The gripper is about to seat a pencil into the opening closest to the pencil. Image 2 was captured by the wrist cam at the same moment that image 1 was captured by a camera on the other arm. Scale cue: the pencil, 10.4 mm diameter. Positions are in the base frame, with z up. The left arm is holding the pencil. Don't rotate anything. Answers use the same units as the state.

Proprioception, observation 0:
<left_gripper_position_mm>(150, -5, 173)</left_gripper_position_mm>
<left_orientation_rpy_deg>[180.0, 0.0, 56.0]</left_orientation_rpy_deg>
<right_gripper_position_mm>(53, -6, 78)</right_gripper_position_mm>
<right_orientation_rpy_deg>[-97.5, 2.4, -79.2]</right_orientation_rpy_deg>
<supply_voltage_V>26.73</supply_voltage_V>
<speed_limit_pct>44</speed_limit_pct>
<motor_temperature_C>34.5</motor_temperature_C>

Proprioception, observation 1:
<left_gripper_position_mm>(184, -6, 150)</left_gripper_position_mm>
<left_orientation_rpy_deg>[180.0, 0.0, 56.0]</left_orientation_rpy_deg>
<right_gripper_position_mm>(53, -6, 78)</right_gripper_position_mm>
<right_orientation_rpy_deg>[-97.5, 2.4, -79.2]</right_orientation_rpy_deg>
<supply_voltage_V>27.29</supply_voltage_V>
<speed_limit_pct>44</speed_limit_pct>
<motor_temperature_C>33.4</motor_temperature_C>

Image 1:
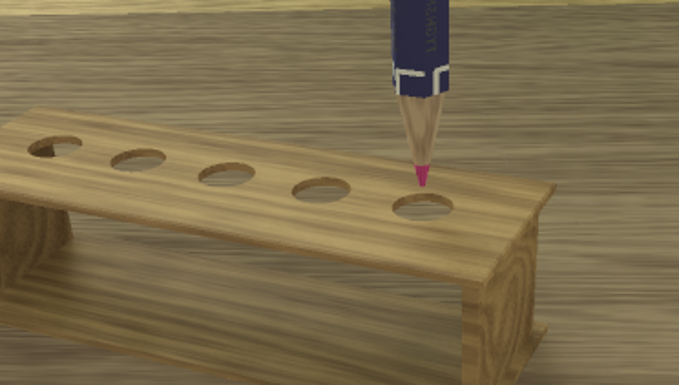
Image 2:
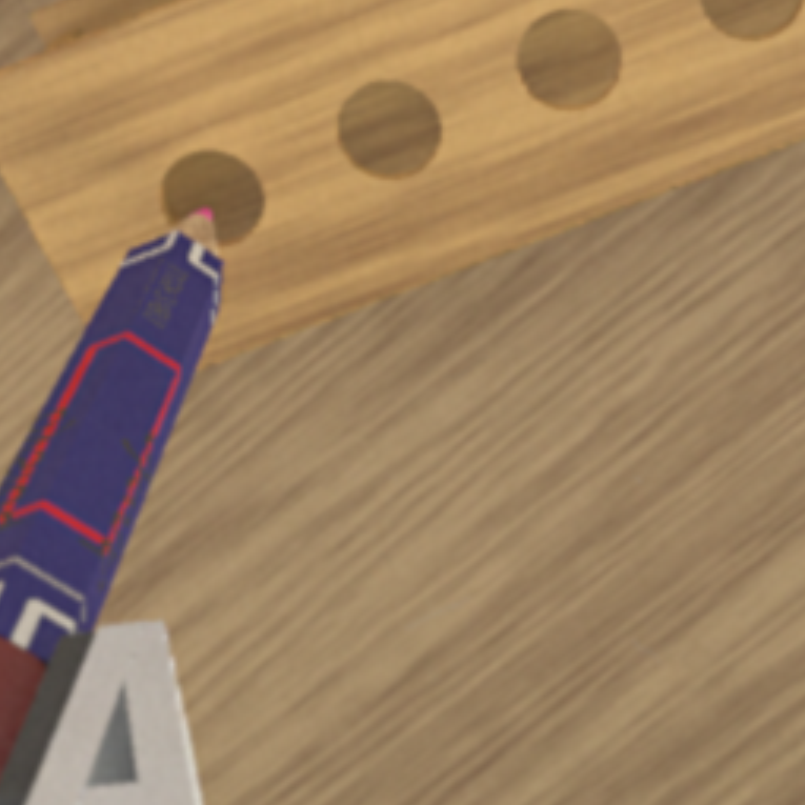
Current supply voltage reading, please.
27.29 V
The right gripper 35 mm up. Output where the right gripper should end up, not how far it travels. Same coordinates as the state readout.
(53, -6, 113)
